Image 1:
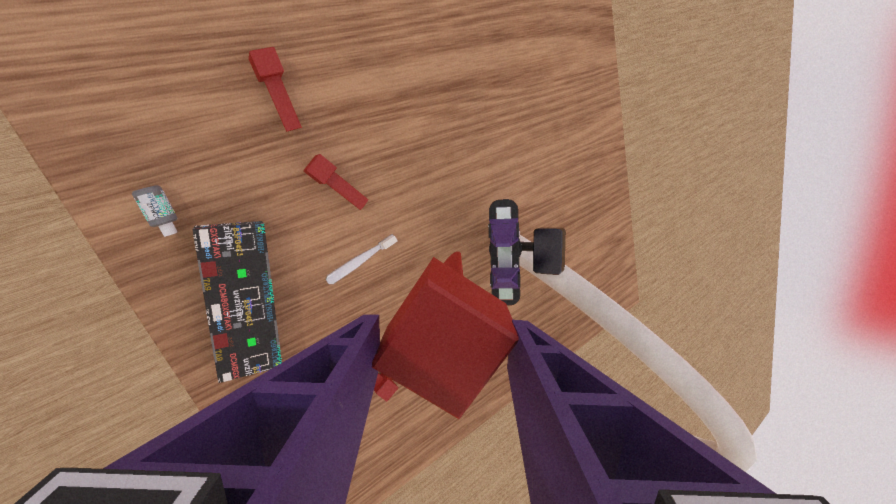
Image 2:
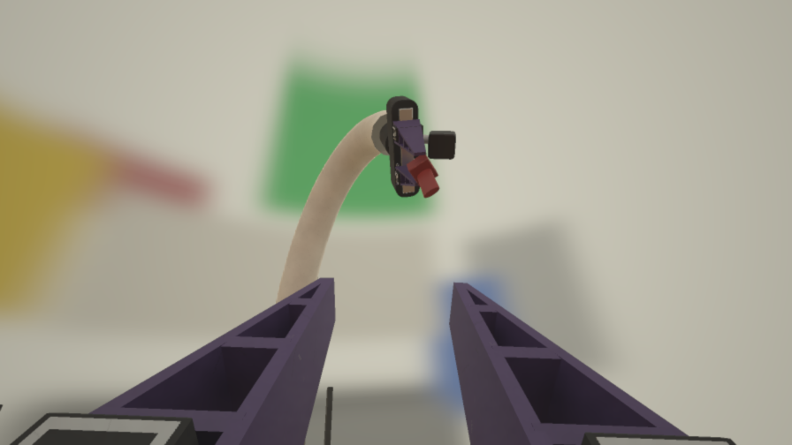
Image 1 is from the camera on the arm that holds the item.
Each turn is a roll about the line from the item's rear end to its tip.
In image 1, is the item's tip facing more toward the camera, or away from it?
away
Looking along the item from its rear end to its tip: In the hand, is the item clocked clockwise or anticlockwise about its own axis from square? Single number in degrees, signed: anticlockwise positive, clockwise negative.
-31
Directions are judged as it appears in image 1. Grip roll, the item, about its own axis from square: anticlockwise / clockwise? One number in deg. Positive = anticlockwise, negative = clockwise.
-31
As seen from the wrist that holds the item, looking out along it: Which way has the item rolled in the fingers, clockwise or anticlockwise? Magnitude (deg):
31° clockwise
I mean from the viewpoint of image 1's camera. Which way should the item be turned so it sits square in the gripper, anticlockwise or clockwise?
anticlockwise
